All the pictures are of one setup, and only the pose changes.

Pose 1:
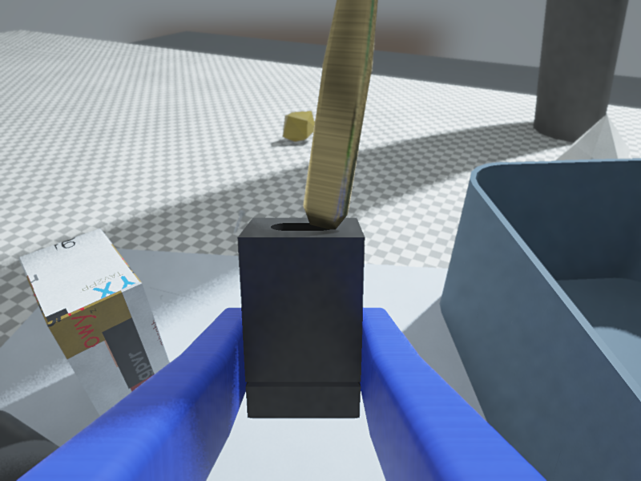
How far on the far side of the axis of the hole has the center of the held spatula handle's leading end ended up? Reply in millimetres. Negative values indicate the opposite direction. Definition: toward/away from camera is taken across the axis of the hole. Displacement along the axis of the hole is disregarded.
-2.5

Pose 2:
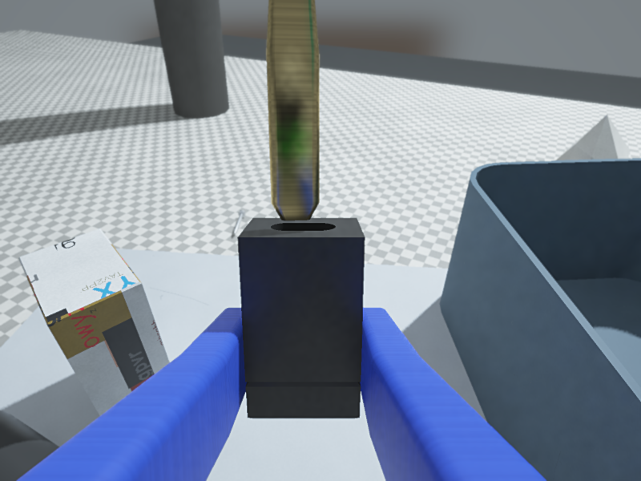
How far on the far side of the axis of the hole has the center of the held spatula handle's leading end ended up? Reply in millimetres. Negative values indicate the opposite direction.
-3.3

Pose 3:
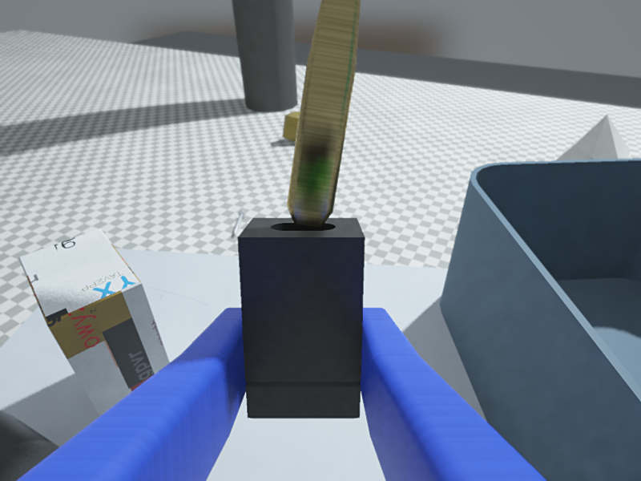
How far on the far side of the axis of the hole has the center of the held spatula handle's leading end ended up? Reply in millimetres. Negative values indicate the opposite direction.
-1.3

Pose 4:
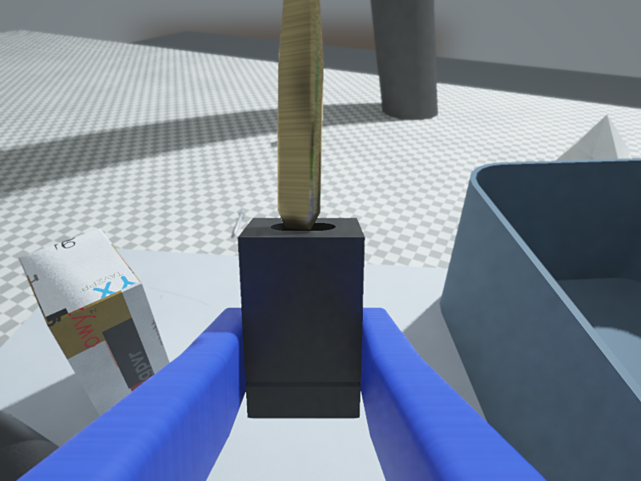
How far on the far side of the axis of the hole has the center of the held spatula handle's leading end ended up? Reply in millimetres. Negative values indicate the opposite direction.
-3.1

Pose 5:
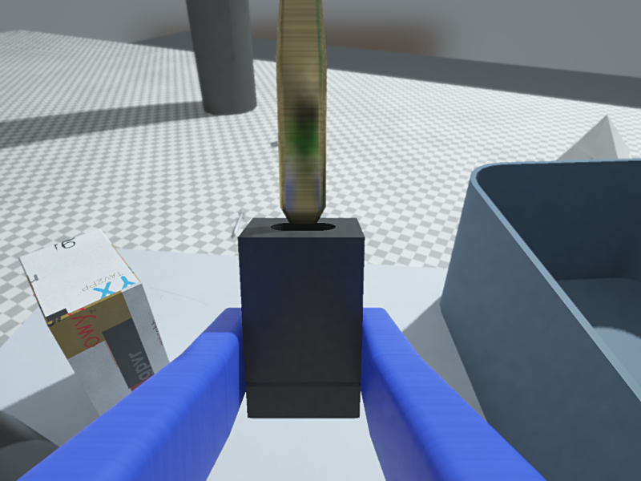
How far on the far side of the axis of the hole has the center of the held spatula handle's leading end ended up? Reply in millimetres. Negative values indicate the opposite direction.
0.0

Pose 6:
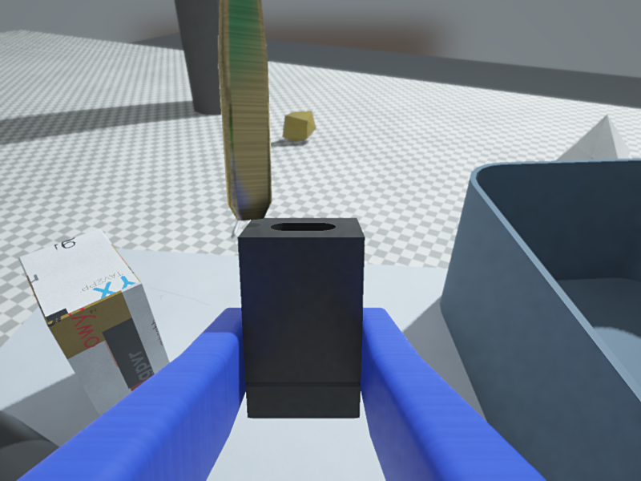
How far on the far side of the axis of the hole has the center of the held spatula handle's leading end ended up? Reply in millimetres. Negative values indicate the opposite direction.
+2.5

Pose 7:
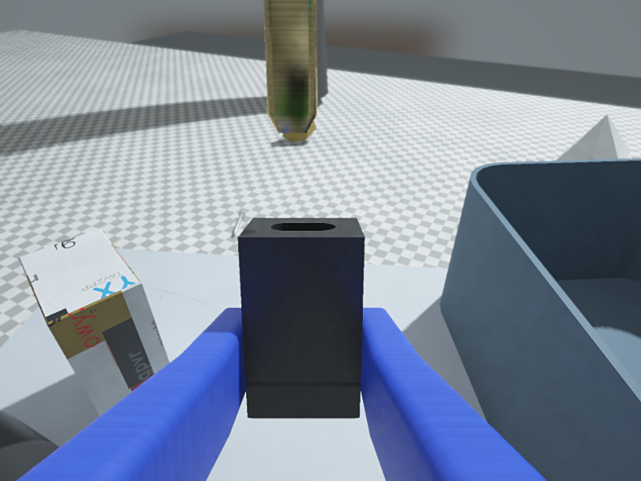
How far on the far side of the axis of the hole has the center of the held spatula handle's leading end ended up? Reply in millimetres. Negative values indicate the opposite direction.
+0.2

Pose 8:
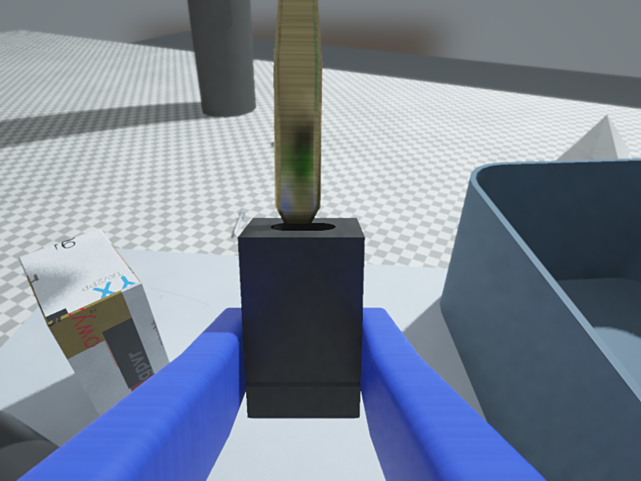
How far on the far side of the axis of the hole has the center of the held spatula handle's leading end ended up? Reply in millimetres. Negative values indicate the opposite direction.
+0.9
